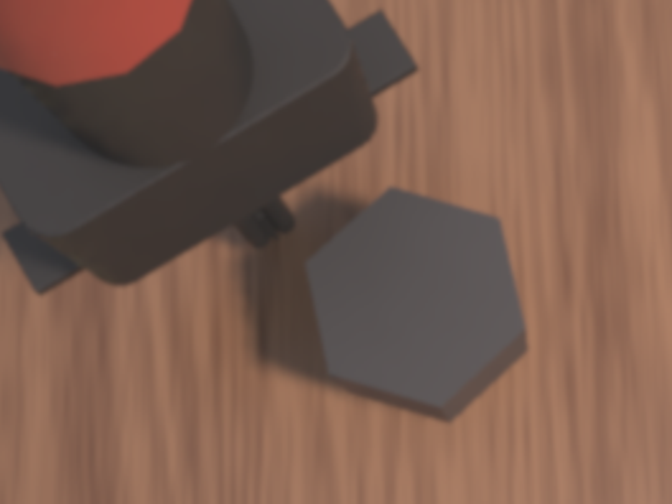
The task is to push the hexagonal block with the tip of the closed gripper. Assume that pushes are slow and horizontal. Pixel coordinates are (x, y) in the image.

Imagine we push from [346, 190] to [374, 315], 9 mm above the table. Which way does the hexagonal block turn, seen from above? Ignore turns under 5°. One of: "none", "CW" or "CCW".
CCW
